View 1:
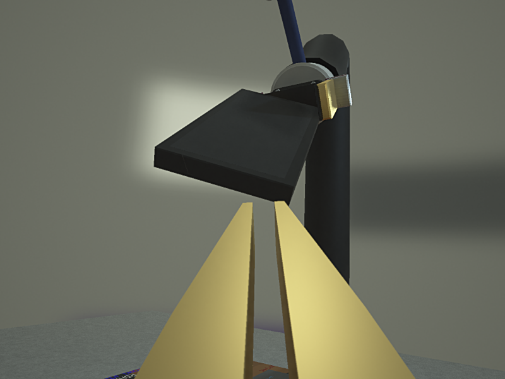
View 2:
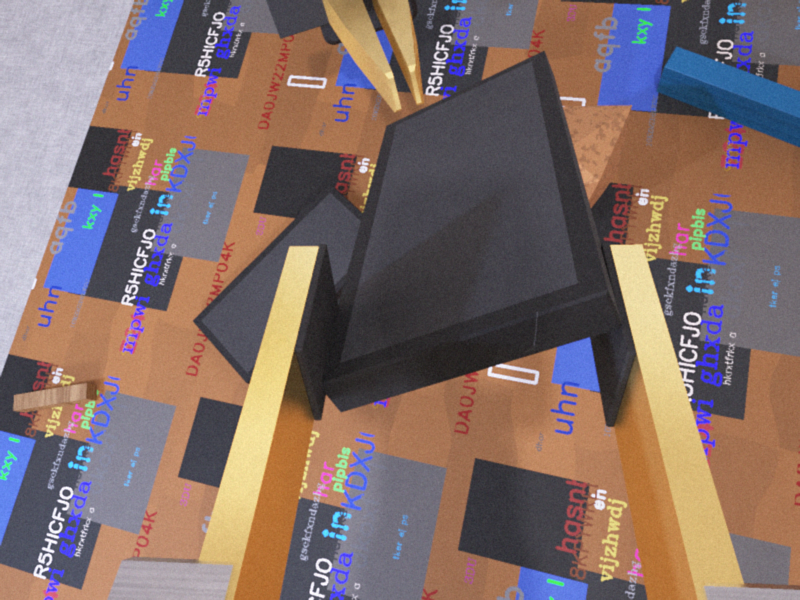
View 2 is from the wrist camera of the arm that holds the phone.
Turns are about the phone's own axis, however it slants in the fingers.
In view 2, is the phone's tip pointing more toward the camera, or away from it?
away
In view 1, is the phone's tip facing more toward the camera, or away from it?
toward
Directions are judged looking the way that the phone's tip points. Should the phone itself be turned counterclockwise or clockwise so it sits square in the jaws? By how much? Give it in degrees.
clockwise, 25°
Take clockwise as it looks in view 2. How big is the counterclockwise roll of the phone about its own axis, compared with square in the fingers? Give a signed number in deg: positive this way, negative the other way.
25
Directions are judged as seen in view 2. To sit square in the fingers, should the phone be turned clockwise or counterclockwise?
clockwise
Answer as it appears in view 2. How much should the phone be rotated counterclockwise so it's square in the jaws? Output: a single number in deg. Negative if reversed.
-25
